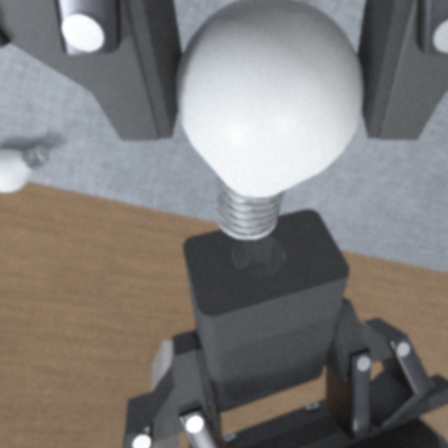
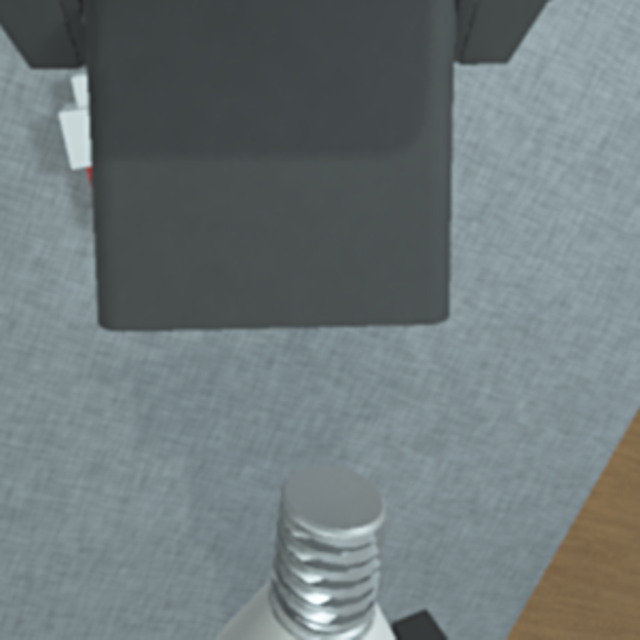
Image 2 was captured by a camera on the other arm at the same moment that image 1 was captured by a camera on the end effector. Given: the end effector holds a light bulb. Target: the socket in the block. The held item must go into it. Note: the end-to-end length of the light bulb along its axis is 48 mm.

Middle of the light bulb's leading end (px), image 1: (246, 216)
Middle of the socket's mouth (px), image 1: (258, 254)
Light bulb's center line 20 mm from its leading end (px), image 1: (259, 148)
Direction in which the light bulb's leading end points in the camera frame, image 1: [-0.19, 0.69, 0.70]
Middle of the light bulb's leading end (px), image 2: (333, 494)
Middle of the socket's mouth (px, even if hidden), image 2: (285, 282)
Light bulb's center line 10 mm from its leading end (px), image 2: (325, 569)
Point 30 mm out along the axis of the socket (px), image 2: (288, 487)
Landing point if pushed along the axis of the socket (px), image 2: (333, 303)
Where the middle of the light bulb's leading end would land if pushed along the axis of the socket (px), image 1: (246, 282)

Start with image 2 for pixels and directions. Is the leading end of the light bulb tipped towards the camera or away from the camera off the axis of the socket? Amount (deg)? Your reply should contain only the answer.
4° away

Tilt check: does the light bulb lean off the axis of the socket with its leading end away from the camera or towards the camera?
Away

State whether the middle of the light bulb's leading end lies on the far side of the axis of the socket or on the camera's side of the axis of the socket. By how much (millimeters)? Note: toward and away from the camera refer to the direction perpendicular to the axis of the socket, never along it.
7.1 mm to the camera's side

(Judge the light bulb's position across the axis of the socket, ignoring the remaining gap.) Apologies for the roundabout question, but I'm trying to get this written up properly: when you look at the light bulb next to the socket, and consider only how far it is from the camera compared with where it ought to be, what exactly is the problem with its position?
It's too close to the camera

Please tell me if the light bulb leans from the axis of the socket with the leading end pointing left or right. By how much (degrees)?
7° right

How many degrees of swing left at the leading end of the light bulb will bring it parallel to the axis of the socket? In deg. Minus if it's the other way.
7
